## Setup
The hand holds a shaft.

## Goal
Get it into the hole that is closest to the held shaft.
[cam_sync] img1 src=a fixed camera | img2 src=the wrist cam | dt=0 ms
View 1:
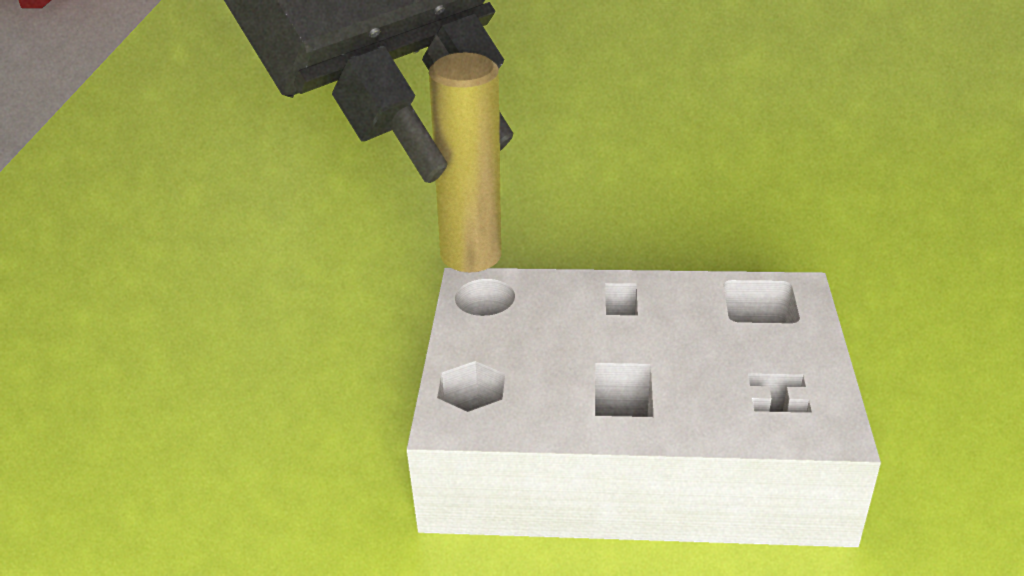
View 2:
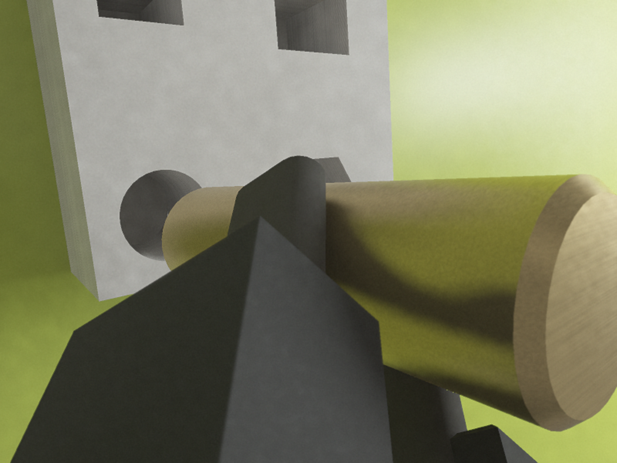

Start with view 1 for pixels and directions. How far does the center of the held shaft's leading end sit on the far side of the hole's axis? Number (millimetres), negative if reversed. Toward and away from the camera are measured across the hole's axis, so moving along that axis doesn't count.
-2

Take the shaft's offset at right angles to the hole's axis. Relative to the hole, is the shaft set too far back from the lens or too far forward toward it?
Too far forward toward the lens, 2 mm.

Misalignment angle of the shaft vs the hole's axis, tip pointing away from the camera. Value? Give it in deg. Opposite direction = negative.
2

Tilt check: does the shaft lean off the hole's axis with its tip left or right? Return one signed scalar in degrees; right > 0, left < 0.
-2

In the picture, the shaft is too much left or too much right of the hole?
Too much left

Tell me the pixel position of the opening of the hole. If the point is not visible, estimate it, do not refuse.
(484, 296)

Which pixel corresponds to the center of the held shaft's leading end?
(471, 256)

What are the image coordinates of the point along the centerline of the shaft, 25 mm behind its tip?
(469, 212)

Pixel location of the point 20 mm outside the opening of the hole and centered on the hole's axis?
(482, 263)

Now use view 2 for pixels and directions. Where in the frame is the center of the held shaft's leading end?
(210, 238)

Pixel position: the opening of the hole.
(167, 215)

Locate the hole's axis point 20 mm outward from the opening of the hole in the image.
(191, 220)

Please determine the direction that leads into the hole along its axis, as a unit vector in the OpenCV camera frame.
[-0.58, -0.10, 0.81]

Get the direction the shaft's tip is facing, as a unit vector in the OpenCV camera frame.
[-0.61, -0.06, 0.79]

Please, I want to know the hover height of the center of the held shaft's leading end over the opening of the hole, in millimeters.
26 mm

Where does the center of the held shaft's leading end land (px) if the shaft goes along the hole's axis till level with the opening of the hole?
(177, 229)

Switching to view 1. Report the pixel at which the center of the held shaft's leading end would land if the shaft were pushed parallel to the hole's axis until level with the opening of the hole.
(474, 300)

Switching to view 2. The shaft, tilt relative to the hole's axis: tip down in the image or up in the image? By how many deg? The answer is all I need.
down, 2°

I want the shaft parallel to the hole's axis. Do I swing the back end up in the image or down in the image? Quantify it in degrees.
down, 2°

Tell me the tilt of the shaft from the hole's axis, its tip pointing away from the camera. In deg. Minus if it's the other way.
-1
